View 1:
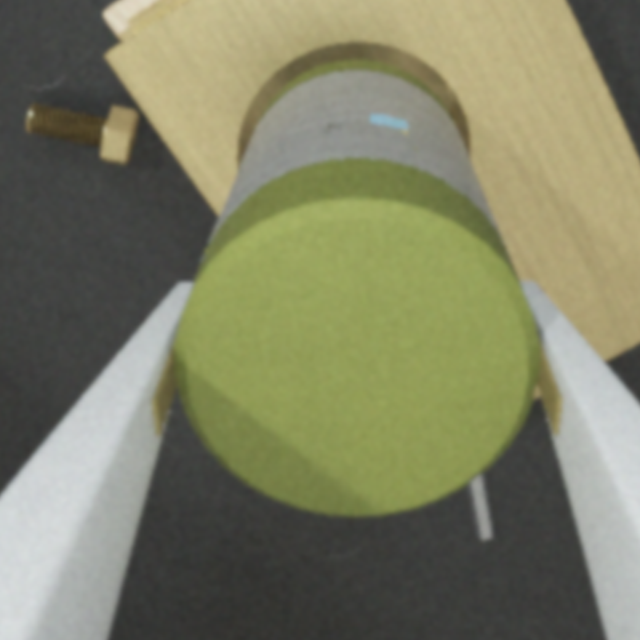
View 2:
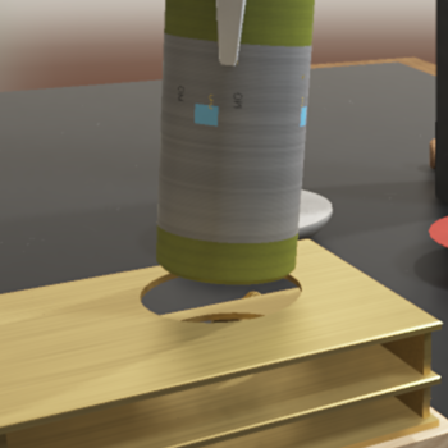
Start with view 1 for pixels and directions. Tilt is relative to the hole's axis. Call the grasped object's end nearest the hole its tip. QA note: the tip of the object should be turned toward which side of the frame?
Left

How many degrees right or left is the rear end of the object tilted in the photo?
4.1° left.

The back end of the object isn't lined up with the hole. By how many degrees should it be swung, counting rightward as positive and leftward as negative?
+4.1°

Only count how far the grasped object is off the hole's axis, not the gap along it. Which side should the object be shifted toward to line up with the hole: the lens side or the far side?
the far side

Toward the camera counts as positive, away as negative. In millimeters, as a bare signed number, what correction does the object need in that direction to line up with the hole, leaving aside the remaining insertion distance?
-2.3

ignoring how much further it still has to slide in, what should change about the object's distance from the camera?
make it farther

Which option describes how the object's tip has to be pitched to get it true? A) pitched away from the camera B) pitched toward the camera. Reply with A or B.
B

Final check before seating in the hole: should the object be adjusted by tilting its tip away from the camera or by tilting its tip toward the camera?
It should be adjusted by tilting its tip 6.3° toward the camera.
